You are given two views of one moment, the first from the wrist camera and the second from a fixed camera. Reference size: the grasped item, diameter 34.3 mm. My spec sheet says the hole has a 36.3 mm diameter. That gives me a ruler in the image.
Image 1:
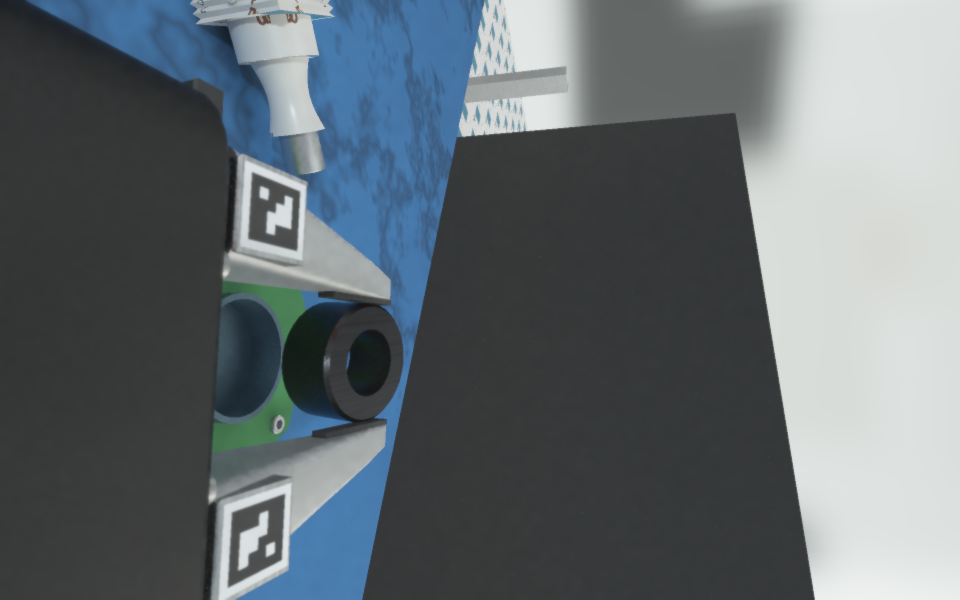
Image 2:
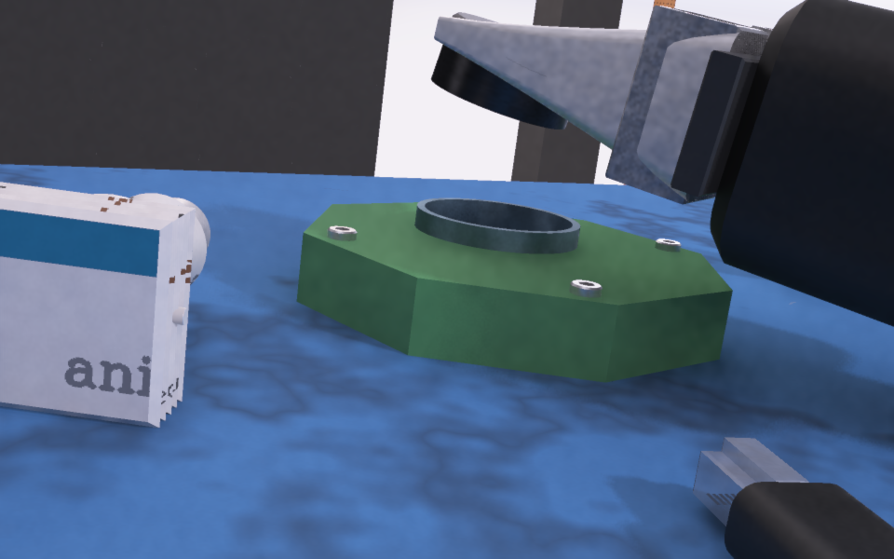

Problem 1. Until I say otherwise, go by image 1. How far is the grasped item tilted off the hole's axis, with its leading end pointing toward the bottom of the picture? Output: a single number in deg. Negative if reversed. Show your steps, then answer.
Leading end at (327,358)
10 mm back along its center line: (352,360)
If it were straight, that would be at (357,359)
The difference has a component of 1.8 px toward the bottom of the picture
At about 3.41 px/mm, that's 1.8 / 3.41 = 0.5 mm
Its tail end leans asin(0.5 / 10) = 3° that way, so its leading end points toward the top of the picture
Answer: -3
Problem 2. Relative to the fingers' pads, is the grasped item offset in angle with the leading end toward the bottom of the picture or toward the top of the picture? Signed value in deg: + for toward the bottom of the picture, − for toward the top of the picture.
-3
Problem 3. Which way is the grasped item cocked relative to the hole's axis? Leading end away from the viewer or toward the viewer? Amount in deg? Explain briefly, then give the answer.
If it were straight, the grasped item would be seen about 59° from end-on
It's seen about 46° from end-on
Its tail end leans 59 - 46 = 13° toward the viewer, so its leading end points away from the viewer
Answer: away, 13°
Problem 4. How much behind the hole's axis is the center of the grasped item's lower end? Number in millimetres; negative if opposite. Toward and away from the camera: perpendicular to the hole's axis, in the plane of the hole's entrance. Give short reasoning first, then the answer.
Image 1: leading end at (327,358), hole at (243,357)
Image 2: leading end at (498,102), hole at (498,214)
Let g be the gap along the axis, d the offset away from image 1's camera, and s the offset downward in image 1
s ≈ -0.6 mm
In image 1 it looks 23.1 mm out along the axis: 0.77 g + 0.64 d = 23.1
In image 2 it looks -3.8 mm across the axis (right is positive): -0.85 d + 0.52 s = -3.8
Solving: g = 26.6 mm, d = 4.1 mm
Answer: 4.1
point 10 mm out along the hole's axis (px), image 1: (271,358)
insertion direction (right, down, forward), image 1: [-0.97, 0.00, 0.26]
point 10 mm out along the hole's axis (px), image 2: (504,173)
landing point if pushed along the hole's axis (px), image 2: (483,211)
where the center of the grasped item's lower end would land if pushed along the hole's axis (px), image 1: (252,355)
